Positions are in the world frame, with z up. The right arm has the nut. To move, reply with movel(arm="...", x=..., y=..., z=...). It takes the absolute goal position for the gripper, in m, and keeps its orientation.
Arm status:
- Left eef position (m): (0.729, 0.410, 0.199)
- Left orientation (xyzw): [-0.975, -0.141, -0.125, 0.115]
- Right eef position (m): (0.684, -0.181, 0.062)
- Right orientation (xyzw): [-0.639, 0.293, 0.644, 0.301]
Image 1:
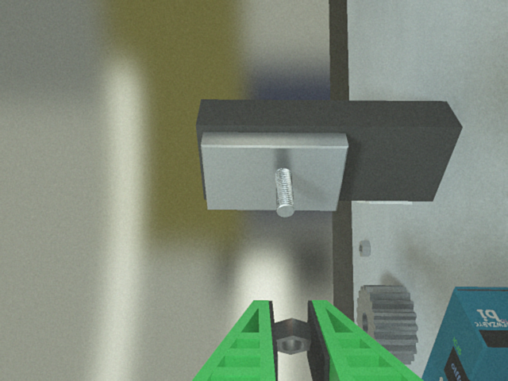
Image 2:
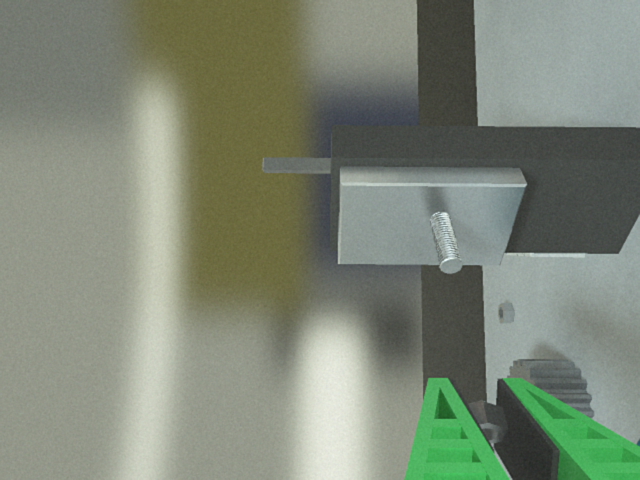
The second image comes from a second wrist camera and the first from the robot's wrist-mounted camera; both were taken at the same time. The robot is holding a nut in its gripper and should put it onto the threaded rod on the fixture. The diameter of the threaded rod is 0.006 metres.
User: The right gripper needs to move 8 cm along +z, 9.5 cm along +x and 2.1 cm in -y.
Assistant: movel(arm="right", x=0.779, y=-0.202, z=0.142)

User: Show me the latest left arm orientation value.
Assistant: [-0.975, -0.141, -0.125, 0.115]
